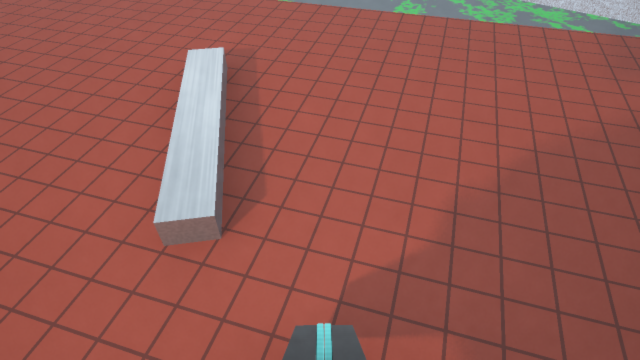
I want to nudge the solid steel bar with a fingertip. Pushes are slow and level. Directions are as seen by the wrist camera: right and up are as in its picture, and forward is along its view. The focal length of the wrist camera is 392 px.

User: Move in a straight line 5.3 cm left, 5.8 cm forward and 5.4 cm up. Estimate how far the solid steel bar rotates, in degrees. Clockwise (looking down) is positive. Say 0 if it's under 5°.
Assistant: 13
